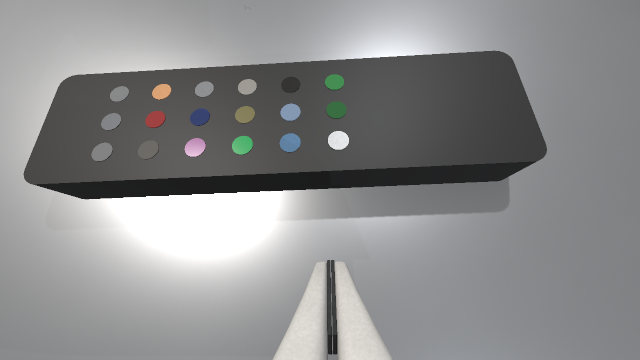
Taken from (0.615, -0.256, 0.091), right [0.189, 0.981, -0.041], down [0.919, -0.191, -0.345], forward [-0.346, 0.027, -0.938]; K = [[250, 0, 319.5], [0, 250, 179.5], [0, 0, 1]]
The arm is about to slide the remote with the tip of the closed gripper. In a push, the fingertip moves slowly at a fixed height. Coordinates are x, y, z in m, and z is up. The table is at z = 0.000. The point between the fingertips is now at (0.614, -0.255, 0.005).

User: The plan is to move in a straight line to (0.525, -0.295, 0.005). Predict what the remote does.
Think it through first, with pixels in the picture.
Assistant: The push goes from (330, 268) to (202, 77).
In the picture, it goes mostly up.
The center of mass is at (283, 127). Projected to the push's height, it's at (285, 132).
The push's line passes left of the center of mass.
Pushing up, left of the center of mass, turns it clockwise.
Answer: It slides, and turns clockwise by about 30° (seen from above).

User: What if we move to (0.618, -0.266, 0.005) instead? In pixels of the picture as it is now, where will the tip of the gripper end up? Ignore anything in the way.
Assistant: (299, 287)

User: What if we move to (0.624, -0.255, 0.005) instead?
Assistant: (338, 301)

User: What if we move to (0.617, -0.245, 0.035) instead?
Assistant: (383, 270)
